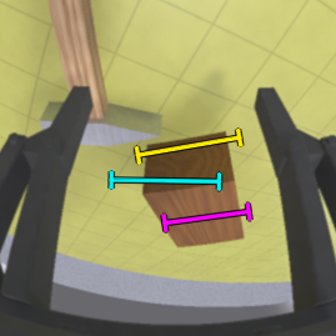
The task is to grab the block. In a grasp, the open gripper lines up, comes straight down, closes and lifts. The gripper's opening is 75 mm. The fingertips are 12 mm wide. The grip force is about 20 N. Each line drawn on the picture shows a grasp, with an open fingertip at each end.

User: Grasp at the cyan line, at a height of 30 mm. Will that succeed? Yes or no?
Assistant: No
